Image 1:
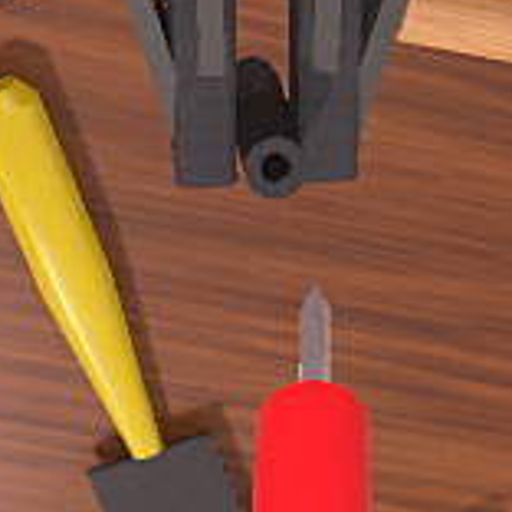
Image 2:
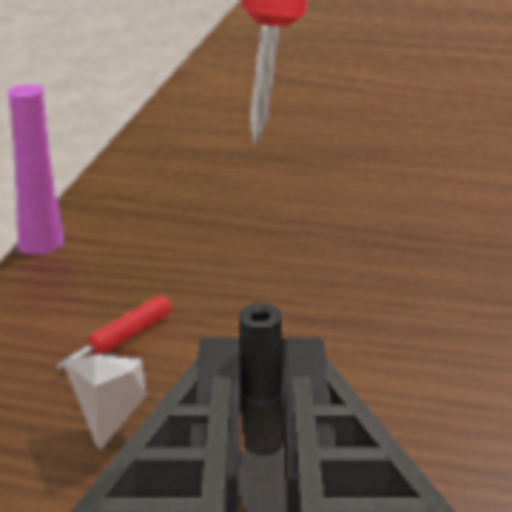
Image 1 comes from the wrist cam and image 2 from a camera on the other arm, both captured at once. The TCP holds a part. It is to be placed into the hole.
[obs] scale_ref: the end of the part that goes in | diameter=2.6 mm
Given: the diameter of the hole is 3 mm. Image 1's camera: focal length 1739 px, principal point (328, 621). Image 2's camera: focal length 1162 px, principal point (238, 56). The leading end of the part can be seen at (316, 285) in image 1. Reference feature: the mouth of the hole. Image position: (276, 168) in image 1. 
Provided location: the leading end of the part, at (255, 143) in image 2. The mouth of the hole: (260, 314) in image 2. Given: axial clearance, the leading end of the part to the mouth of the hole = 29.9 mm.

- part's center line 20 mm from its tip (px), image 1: (313, 427)
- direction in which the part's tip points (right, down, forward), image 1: [0.01, -0.72, 0.70]
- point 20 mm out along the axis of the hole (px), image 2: (257, 199)
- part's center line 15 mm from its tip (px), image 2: (268, 41)
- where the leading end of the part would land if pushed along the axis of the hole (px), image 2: (259, 320)
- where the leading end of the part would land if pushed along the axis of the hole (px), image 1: (276, 155)

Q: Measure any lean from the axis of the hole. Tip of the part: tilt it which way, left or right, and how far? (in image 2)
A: 9° to the right

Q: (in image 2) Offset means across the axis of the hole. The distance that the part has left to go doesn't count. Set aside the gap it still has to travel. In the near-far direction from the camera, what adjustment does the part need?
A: Move it farther from the camera.

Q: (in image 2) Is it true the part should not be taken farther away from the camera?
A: No

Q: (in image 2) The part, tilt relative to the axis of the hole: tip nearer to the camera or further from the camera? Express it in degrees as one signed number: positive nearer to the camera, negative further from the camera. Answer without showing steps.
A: 9

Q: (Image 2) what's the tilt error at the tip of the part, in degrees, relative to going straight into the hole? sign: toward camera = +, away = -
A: +9°

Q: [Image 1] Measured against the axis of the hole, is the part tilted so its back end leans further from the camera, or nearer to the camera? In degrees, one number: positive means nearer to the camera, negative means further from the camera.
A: -6

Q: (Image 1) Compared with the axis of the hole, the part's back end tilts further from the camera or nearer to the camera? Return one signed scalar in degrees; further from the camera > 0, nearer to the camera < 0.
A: 6
